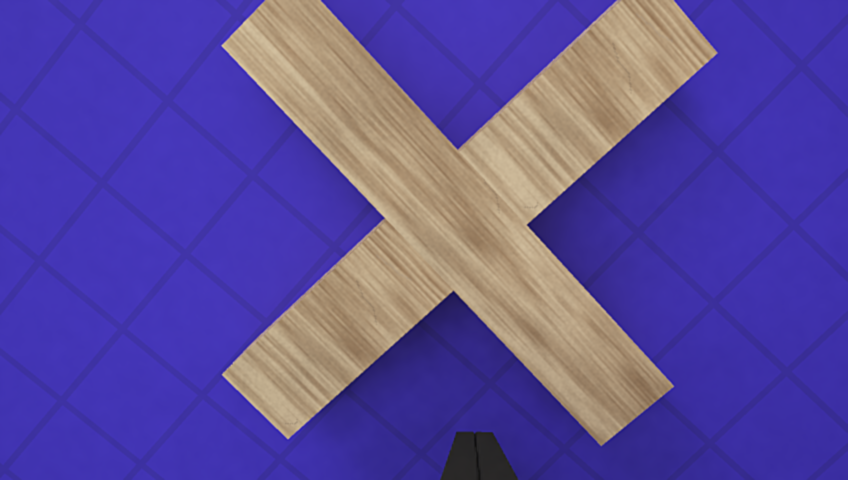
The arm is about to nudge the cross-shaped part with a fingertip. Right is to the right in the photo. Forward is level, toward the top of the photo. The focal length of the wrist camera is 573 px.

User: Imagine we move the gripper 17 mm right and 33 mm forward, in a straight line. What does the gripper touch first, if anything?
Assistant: The cross-shaped part
